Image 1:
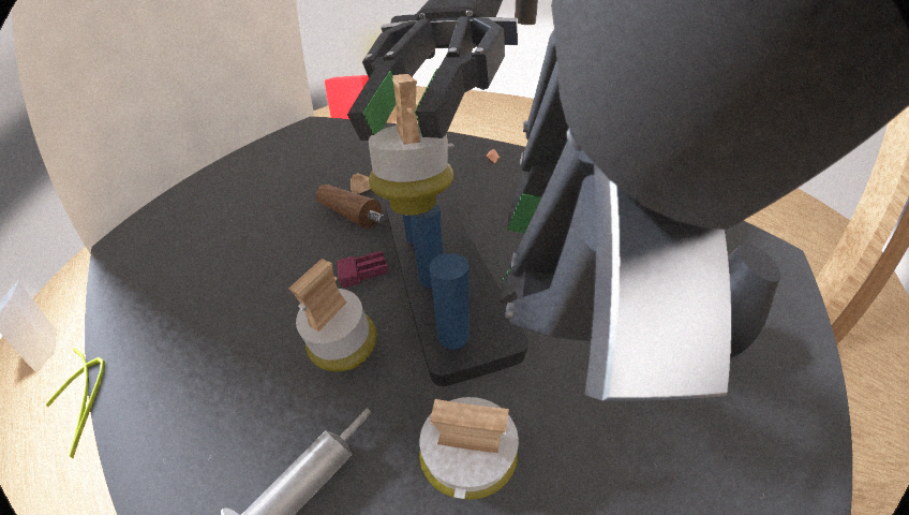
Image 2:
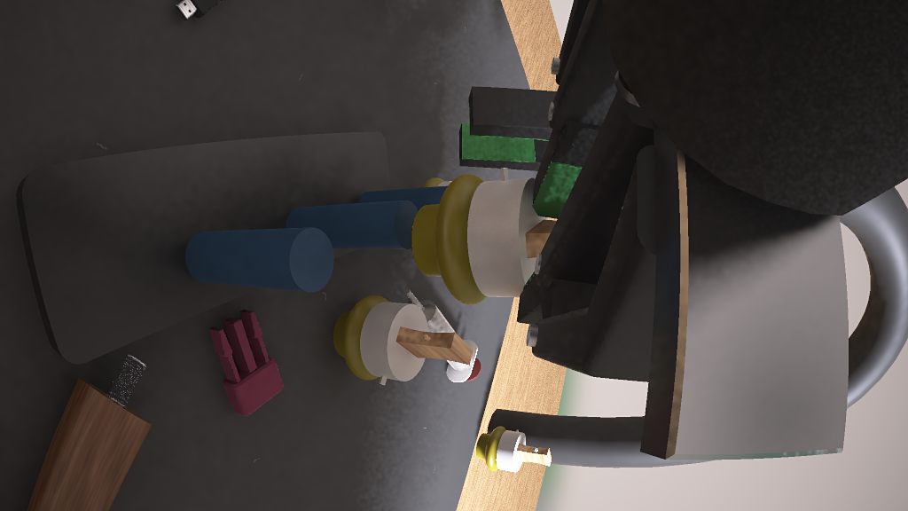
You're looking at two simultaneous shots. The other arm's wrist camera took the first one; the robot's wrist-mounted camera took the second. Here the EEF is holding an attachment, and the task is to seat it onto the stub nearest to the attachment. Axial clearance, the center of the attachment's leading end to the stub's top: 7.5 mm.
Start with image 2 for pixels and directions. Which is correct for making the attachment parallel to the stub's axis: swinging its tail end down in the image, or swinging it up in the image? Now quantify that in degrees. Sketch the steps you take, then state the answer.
Leading end at [429, 240]
30 mm back along its center line: [506, 238]
If it were straight, that would be at [506, 240]
The difference has a component of 2.3 px up in the image
At about 2.93 px/mm, that's 2.3 / 2.93 = 0.8 mm
Its tail end leans asin(0.8 / 30) = 2° that way, so its leading end points down in the image
Answer: down, 2 degrees

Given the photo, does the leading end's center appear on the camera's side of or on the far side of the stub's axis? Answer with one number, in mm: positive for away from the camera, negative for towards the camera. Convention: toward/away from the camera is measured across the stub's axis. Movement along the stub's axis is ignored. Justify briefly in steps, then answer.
Image 2: leading end at [429, 240], stub at [407, 224]
Image 1: leading end at [413, 202], stub at [424, 210]
Let g be the gap along the axis, d the offset away from image 2's camera, and s the offset downward in image 2
s ≈ 6.0 mm
In image 2 it looks 7.8 mm out along the axis: 0.85 g + 0.53 d - 0.01 s = 7.8
In image 1 it looks 5.1 mm out along the axis: 0.85 g - 0.53 d + 0.02 s = 5.1
Solving: g = 7.6 mm, d = 2.7 mm
Answer: 2.7

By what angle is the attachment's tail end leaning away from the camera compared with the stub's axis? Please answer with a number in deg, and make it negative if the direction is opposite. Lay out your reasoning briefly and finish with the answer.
If it were straight, the attachment would be seen about 60° from end-on
It's seen about 62° from end-on
Its tail end leans 62 - 60 = 2° away from the camera, so its leading end points towards the camera
Answer: 2
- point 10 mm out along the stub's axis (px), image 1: [423, 195]
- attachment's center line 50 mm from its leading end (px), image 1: [406, 117]
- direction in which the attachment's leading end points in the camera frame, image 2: [-0.90, 0.01, 0.43]
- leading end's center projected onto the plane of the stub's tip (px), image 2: [411, 240]
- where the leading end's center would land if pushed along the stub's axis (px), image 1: [414, 213]
